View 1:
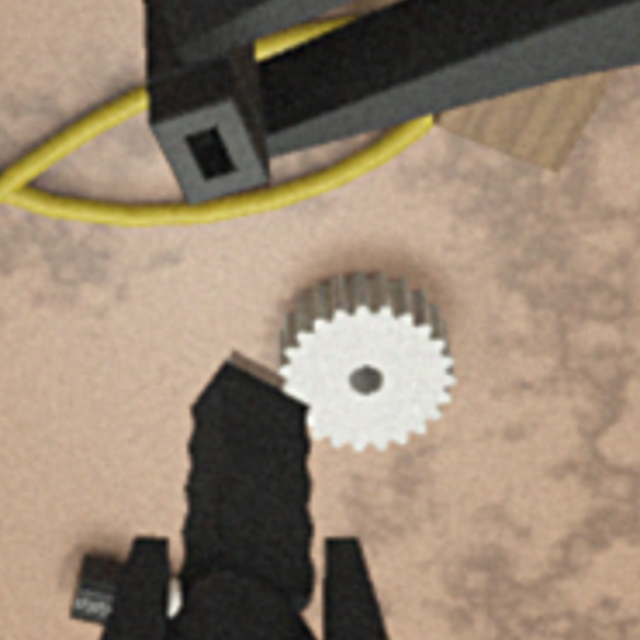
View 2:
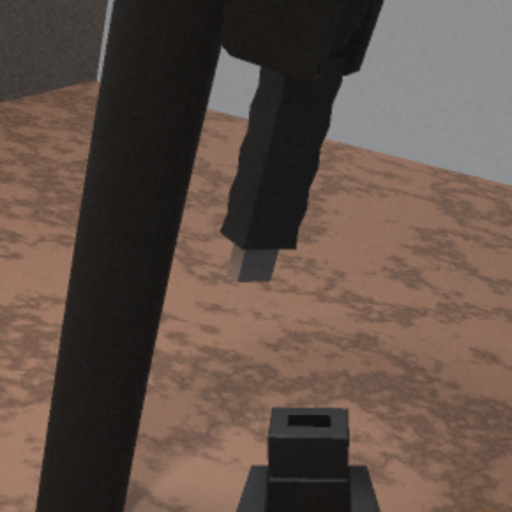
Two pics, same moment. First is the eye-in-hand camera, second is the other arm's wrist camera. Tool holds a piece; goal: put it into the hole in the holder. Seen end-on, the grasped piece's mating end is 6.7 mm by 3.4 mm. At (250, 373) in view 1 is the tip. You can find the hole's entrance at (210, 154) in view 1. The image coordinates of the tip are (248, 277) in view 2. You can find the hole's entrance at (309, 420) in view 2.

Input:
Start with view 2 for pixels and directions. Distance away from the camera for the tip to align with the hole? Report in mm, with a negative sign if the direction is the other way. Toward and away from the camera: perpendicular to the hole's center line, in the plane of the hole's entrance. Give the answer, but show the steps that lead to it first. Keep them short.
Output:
View 2: tip at (248, 277), hole at (309, 420)
View 1: tip at (250, 373), hole at (210, 154)
Let g be the gap along the axis, d the offset away from view 2's camera, and s the offset to the right in view 2
s ≈ -10.0 mm
In view 2 it looks 23.3 mm out along the axis: 0.88 g + 0.47 d + 0.02 s = 23.3
In view 1 it looks 2.4 mm across the axis (right is positive): -0.94 d - 0.34 s = 2.4
Solving: g = 26.1 mm, d = 1.1 mm
=> -1.1
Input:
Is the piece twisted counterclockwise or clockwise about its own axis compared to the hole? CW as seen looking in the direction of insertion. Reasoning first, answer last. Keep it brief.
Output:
Across its tip, its midline runs from (231, 278) to (264, 277)
Matched to the hole, that would run from (228, 272) to (268, 282)
So it's rolled about 39° counterclockwise
=> counterclockwise
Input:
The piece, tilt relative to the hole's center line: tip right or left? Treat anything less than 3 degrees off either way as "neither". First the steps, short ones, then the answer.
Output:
Tip at (248, 277)
30 mm back along its center line: (294, 101)
If it were straight, that would be at (244, 94)
The difference has a component of 49.6 px right
At about 6.49 px/mm, that's 49.6 / 6.49 = 7.6 mm
Its back end leans asin(7.6 / 30) = 15° that way, so its tip points left
=> left
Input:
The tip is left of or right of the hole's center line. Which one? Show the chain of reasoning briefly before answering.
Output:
Tip at (248, 277), hole at (309, 420)
Gap along the axis ≈ 26.0 mm
Pushed straight in, it lands at (251, 418)
Its miss has a component of 57.8 px left
Scale that way ≈ 5.77 px/mm
Offset = 57.8 / 5.77 = 10.0 mm
=> left
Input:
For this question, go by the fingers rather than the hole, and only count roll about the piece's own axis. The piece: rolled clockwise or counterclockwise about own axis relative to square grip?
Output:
clockwise
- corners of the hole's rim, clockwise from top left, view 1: (182, 136), (216, 125), (238, 171), (204, 181)
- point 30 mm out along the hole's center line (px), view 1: (225, 338)
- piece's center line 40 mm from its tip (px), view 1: (246, 616)
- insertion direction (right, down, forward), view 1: [-0.07, -0.63, 0.77]
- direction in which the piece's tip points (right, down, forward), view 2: [-0.26, 0.91, 0.33]
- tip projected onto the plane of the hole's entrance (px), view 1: (235, 214)
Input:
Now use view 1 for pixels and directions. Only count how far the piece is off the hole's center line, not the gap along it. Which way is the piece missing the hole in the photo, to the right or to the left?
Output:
It's missing it to the right.
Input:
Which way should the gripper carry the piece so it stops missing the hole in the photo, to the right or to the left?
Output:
It should carry it to the left.
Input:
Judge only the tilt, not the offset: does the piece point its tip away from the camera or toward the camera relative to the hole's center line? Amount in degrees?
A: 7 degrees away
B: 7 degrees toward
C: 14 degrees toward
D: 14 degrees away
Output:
D
